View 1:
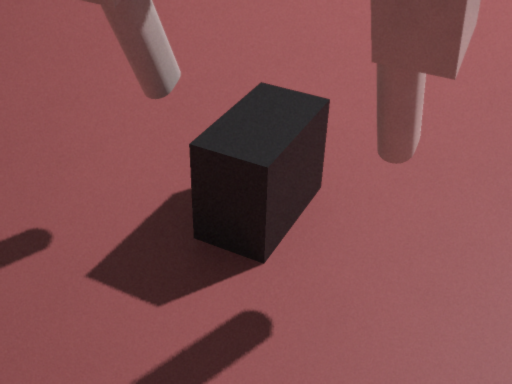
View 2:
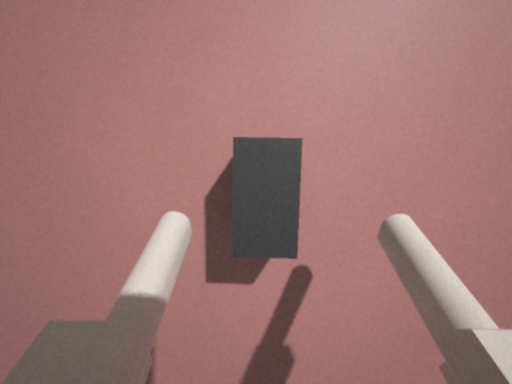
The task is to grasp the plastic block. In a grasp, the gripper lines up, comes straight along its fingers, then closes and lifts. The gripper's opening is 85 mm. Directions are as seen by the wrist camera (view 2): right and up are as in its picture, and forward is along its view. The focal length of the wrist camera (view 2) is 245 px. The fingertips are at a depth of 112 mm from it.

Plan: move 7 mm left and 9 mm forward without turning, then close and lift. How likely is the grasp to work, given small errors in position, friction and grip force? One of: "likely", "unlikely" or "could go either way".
could go either way

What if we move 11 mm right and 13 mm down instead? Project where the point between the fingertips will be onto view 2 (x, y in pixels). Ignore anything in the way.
[307, 255]

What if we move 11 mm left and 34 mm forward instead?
[259, 218]
